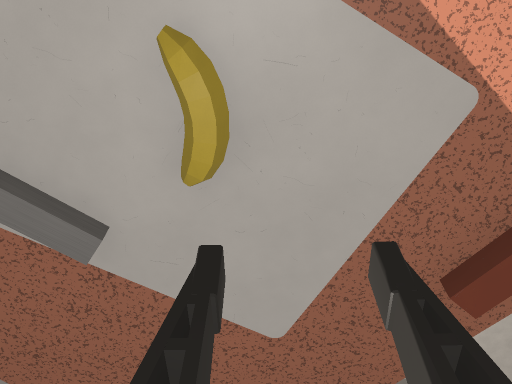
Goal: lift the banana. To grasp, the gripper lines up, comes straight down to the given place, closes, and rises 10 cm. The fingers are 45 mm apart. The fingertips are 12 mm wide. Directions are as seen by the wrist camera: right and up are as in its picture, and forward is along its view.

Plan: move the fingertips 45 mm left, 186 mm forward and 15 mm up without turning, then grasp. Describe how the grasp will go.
The fingers miss it, and close on air.
